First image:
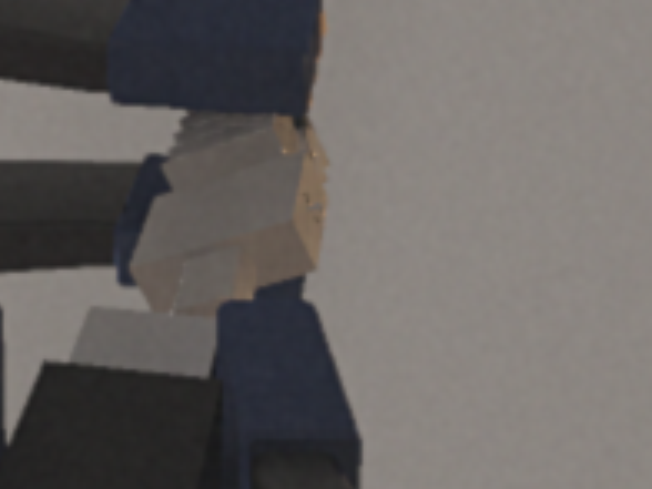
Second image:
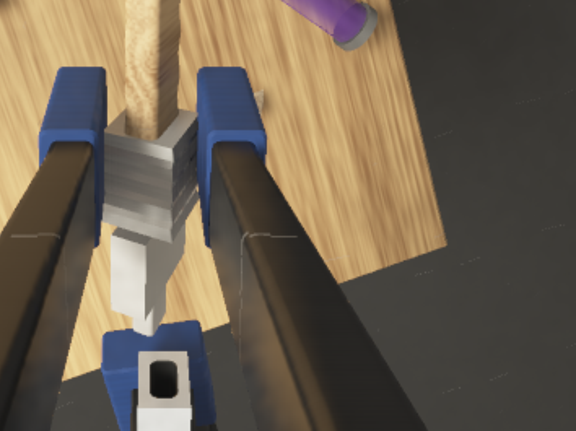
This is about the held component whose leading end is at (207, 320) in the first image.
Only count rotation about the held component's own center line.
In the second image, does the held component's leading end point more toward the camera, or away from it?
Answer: away

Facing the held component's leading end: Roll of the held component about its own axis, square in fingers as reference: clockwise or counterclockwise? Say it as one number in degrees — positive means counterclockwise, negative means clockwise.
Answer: 24.2

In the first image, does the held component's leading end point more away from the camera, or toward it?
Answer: toward

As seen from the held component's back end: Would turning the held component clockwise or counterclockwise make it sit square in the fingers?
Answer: counterclockwise
